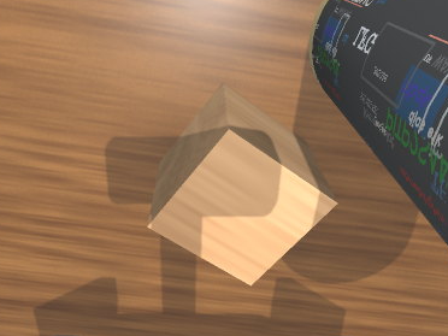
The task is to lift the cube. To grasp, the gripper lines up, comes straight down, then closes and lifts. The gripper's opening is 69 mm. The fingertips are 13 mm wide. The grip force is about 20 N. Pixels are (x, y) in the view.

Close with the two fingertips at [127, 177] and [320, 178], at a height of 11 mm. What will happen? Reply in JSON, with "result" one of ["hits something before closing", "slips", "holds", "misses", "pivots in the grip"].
{"result": "holds"}
